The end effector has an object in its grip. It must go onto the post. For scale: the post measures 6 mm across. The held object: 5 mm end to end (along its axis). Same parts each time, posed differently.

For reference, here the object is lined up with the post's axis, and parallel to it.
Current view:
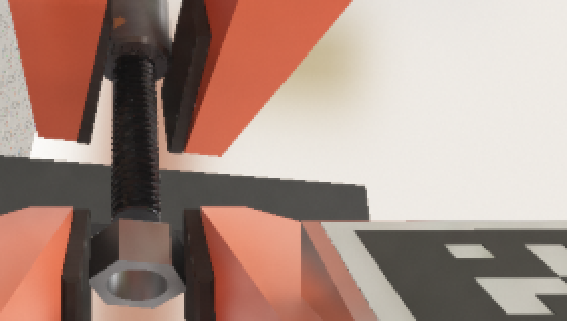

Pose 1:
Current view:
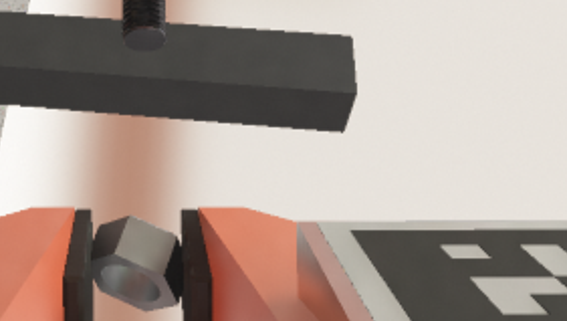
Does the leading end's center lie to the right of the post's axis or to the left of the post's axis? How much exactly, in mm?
left, 1 mm
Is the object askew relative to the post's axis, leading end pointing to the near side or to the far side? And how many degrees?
far side, 9 degrees
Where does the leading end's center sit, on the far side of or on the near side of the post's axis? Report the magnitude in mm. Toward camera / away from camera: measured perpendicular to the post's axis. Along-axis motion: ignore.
far side, 1 mm

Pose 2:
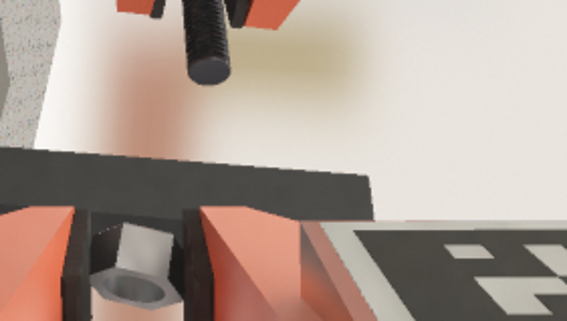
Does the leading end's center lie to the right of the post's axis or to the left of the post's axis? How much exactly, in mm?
left, 9 mm
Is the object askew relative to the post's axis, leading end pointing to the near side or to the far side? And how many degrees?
near side, 6 degrees
